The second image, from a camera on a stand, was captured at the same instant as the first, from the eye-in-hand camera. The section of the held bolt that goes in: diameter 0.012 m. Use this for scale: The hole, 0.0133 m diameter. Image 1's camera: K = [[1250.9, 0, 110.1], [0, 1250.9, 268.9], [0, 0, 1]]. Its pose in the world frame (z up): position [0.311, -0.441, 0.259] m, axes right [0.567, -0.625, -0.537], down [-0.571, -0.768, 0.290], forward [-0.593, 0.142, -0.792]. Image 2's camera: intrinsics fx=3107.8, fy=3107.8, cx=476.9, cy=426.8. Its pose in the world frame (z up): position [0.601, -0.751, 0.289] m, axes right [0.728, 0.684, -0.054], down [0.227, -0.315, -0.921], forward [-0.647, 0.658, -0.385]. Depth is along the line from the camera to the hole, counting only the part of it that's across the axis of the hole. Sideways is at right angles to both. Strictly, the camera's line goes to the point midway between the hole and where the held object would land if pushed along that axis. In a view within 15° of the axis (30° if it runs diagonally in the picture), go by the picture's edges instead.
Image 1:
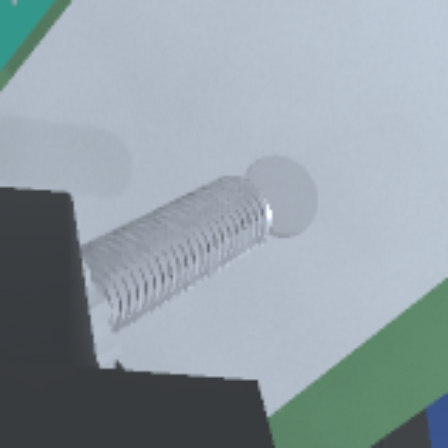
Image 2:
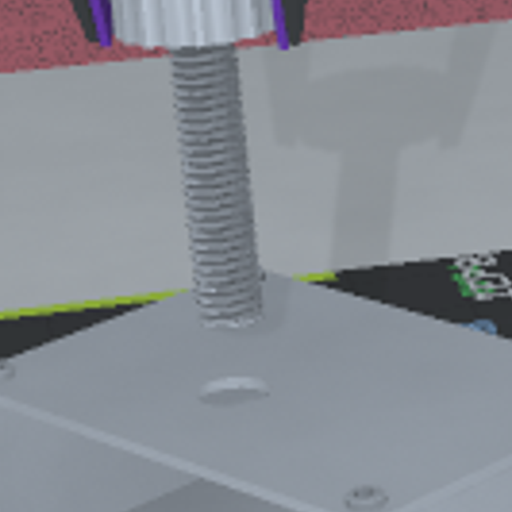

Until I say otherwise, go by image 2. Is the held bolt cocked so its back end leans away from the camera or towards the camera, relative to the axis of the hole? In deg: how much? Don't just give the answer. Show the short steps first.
If it were straight, the held bolt would be seen about 70° from end-on
It's seen about 72° from end-on
Its back end leans 72 - 70 = 2° away from the camera, so its tip points towards the camera
Answer: away, 2 deg

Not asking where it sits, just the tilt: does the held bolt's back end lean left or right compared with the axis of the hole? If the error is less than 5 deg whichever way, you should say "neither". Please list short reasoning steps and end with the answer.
Tip at (231, 318)
50 mm back along its center line: (201, 36)
If it were straight, that would be at (205, 39)
The difference has a component of 4.5 px left
At about 5.99 px/mm, that's 4.5 / 5.99 = 0.8 mm
Its back end leans asin(0.8 / 50) = 1° that way, so its tip points right
Answer: neither
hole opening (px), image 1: (278, 196)
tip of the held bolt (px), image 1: (238, 213)
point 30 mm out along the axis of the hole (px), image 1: (184, 250)
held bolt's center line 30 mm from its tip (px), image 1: (123, 275)
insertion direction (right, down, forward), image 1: [0.54, -0.29, 0.79]
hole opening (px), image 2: (232, 391)
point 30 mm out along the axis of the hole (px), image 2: (217, 229)
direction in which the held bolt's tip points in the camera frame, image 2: [0.07, 0.93, 0.35]
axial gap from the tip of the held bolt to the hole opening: 13.5 mm
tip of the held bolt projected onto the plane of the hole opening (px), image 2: (237, 390)
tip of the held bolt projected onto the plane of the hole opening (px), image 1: (277, 190)
